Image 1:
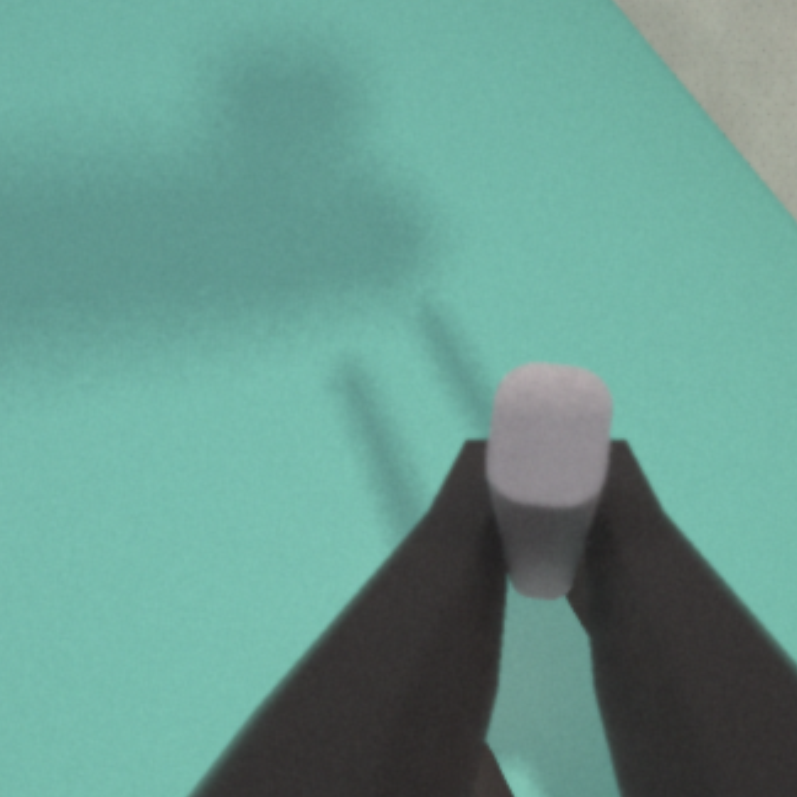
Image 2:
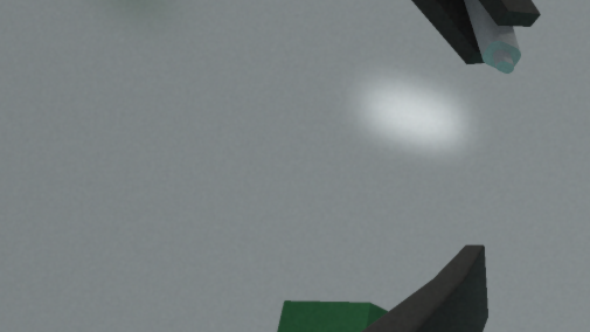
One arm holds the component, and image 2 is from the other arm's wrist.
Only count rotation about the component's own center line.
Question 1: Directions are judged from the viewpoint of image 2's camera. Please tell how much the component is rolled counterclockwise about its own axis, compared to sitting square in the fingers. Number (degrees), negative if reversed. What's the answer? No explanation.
7

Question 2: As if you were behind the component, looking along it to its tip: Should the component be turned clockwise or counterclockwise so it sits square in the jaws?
Counterclockwise
